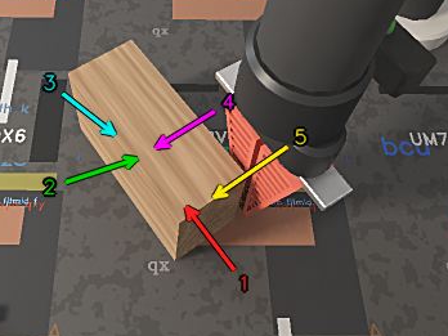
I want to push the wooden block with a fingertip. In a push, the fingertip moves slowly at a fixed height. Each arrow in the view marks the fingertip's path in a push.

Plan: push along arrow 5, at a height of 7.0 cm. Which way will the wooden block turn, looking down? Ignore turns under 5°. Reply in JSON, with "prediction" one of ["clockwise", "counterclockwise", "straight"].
{"prediction": "clockwise"}
